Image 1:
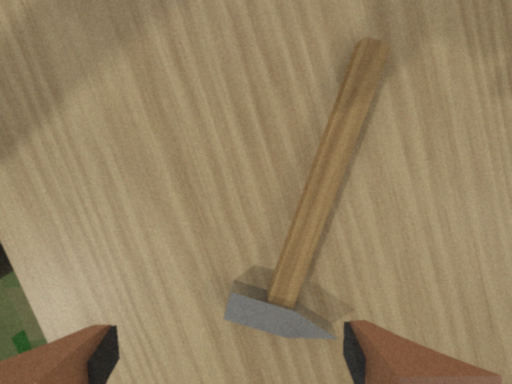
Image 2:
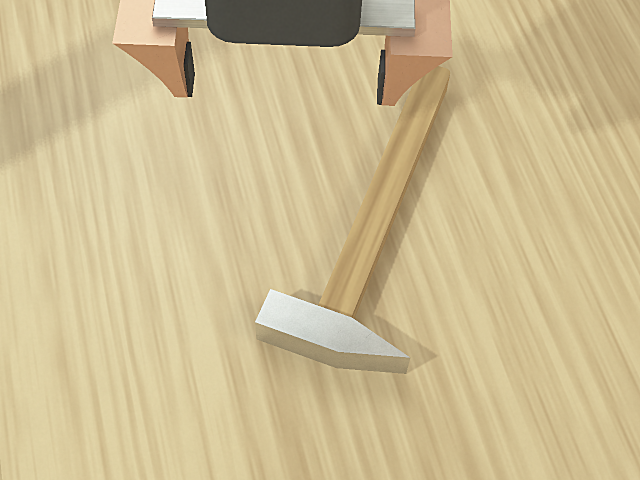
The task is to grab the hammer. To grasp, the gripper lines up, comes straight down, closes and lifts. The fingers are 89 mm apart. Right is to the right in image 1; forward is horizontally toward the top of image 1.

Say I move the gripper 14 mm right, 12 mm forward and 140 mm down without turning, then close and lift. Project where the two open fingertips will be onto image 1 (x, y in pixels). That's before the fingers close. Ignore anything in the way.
(200, 220) and (319, 218)

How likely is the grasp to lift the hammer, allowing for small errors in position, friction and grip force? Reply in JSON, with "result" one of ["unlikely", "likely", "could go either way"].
{"result": "unlikely"}

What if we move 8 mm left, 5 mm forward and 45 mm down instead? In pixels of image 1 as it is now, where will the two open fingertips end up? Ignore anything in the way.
(132, 282) and (307, 279)

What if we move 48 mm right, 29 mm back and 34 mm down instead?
(243, 354) and (420, 351)
